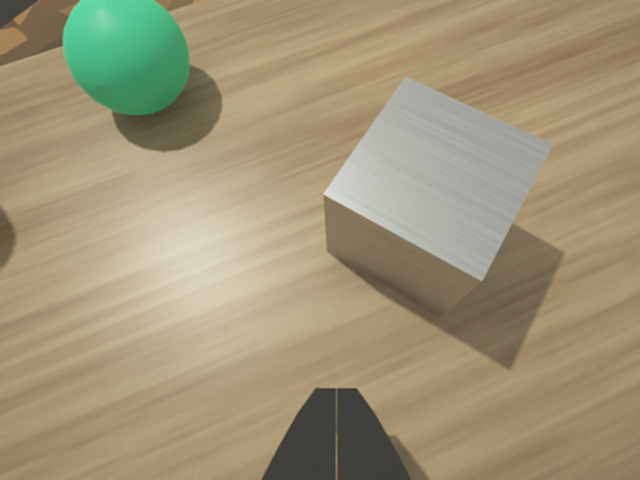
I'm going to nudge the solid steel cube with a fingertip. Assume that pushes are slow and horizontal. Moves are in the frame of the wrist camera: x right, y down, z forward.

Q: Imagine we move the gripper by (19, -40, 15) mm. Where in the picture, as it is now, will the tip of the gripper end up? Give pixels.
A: (403, 245)

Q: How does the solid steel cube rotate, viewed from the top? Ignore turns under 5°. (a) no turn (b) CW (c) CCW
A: a

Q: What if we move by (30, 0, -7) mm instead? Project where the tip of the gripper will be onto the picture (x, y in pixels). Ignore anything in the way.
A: (470, 423)
